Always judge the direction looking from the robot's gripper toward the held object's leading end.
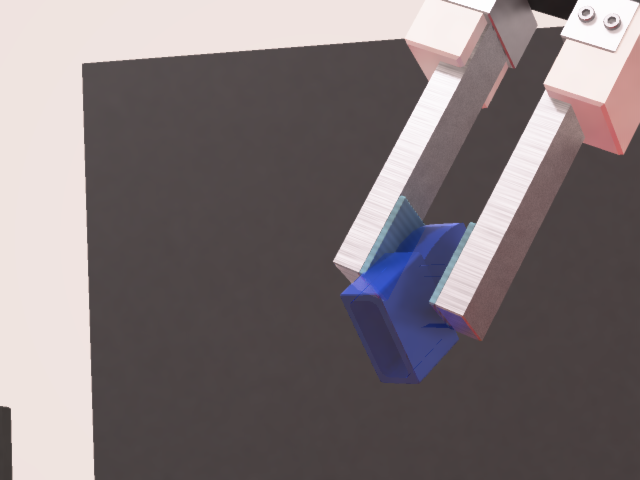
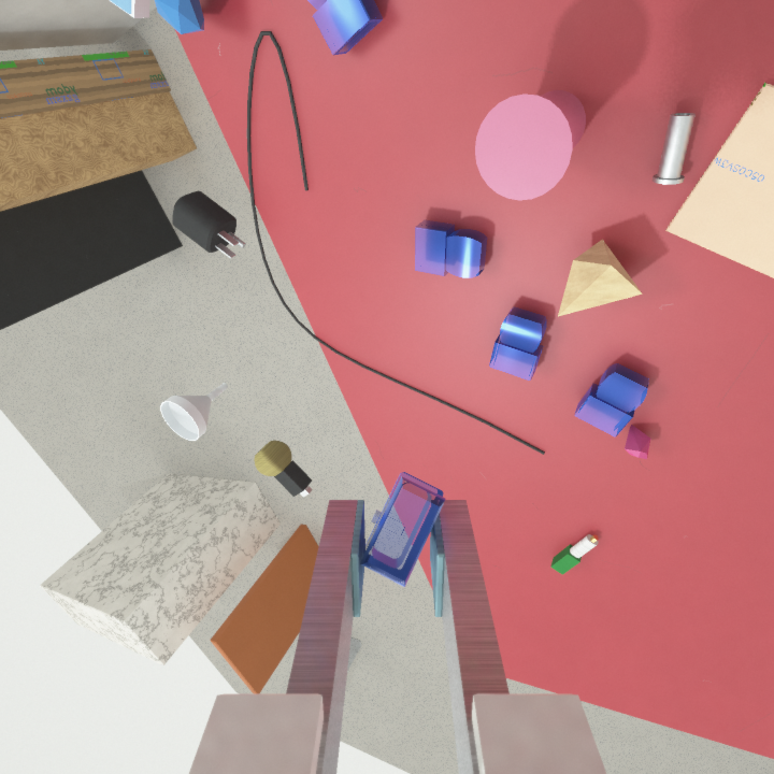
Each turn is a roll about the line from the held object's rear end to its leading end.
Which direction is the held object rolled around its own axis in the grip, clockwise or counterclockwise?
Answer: Clockwise
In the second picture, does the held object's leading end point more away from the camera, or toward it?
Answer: Away
